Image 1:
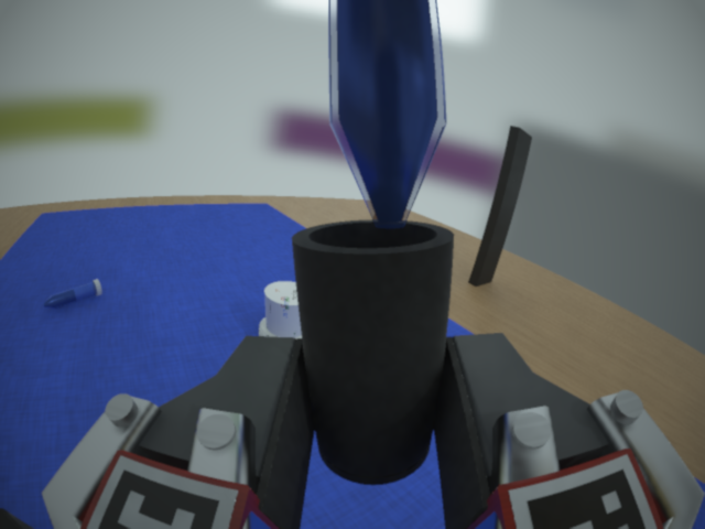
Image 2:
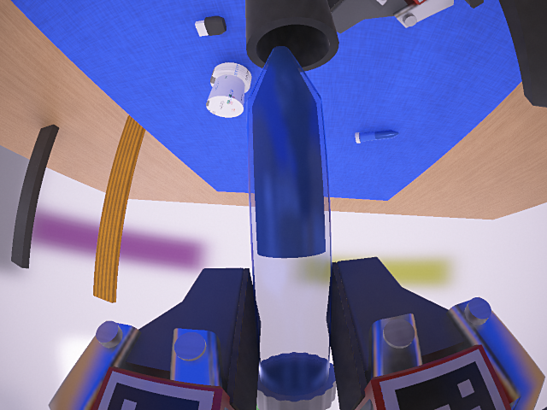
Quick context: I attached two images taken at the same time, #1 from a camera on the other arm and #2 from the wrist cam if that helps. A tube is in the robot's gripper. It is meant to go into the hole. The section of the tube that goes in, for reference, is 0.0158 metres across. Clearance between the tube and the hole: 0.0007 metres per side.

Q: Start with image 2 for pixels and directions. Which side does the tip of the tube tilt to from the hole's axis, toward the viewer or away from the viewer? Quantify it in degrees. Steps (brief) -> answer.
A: Tip at (280, 51)
50 mm back along its center line: (292, 276)
If it were straight, that would be at (299, 277)
The difference has a component of 1.2 px away from the viewer
At about 1.27 px/mm, that's 1.2 / 1.27 = 0.9 mm
Its back end leans asin(0.9 / 50) = 1° that way, so its tip points toward the viewer
=> toward, 1°
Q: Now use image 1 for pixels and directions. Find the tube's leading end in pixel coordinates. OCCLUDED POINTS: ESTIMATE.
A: (389, 226)
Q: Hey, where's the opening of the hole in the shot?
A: (372, 232)
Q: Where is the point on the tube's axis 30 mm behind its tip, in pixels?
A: (384, 23)
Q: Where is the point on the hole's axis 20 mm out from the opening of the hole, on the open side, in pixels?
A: (367, 83)
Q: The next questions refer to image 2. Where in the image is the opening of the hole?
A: (293, 48)
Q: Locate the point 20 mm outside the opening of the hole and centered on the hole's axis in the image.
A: (302, 124)
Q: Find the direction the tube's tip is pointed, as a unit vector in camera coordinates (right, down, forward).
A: [-0.04, -1.00, 0.03]
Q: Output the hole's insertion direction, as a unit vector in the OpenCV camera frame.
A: [-0.07, -1.00, 0.05]
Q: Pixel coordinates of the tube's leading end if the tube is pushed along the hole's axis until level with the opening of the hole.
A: (280, 49)
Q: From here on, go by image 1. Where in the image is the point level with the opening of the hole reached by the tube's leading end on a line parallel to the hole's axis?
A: (389, 229)
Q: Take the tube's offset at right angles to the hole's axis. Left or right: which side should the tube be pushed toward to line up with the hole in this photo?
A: left
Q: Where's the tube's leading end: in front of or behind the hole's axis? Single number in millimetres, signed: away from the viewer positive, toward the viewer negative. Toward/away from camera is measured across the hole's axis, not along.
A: 1.8
